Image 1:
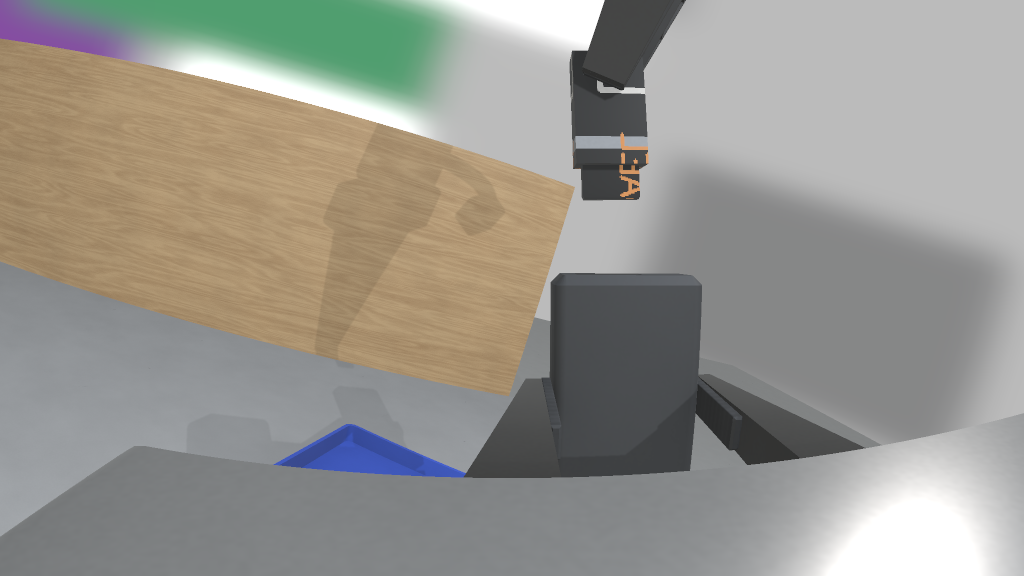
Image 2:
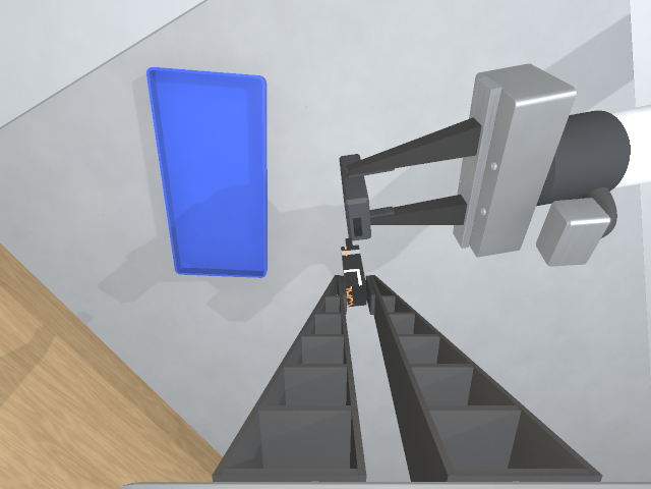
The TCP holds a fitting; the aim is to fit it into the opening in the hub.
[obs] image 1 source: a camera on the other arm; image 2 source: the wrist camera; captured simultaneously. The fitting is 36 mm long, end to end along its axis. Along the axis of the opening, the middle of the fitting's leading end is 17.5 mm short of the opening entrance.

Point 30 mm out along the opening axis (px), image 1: (607, 142)
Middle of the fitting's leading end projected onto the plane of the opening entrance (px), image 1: (610, 272)
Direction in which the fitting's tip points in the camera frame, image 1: [0.02, 1.00, 0.10]
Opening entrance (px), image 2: (357, 227)
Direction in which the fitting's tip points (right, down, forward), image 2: [-0.06, -0.70, 0.71]
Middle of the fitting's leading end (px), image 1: (610, 199)
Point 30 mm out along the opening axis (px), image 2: (363, 262)

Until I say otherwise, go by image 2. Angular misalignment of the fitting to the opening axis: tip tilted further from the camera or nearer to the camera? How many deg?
1 deg nearer

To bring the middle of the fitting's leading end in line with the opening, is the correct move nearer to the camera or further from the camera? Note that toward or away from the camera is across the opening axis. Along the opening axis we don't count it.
Further
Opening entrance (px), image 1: (608, 274)
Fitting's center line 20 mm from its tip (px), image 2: (353, 272)
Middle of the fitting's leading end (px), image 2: (348, 246)
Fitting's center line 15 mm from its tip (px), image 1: (608, 138)
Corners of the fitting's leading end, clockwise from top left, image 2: (345, 238), (351, 237), (352, 253), (346, 254)

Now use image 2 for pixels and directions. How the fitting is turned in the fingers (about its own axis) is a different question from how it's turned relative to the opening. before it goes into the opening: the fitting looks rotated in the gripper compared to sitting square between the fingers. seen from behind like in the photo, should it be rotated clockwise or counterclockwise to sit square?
clockwise

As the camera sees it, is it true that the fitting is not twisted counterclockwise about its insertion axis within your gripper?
No
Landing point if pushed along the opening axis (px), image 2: (346, 226)

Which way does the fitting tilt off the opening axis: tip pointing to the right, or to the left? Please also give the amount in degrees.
2 deg left
